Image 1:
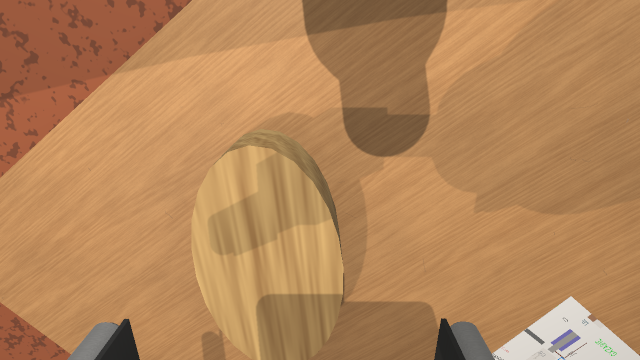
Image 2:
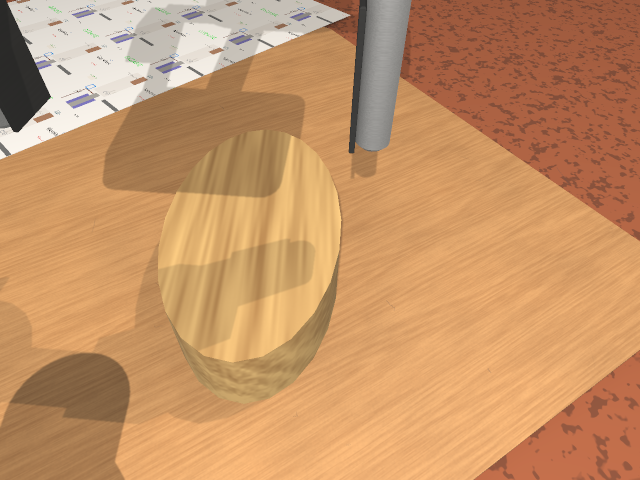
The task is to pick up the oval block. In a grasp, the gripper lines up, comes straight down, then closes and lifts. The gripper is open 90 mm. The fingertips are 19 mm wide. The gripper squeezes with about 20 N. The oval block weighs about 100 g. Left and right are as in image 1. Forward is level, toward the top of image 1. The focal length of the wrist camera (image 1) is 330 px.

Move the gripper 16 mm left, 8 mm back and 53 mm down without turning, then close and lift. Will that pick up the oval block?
Yes

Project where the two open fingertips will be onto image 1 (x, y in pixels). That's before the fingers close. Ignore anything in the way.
[165, 260] and [361, 260]
